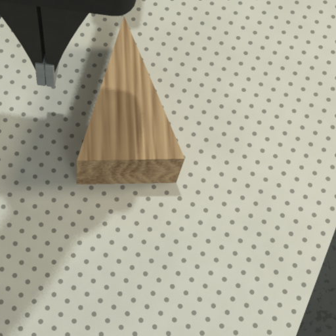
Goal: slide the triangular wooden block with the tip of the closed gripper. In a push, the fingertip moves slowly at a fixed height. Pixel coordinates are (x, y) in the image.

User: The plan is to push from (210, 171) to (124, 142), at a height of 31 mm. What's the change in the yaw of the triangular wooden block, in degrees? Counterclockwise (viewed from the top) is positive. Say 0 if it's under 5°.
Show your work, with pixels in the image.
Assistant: In the image, it goes mostly left.
The center of mass is at (126, 123). Projected to the push's height, it's at (127, 117).
The push's line passes below the center of mass.
Pushing left, below the center of mass, turns it clockwise.
Answer: -35
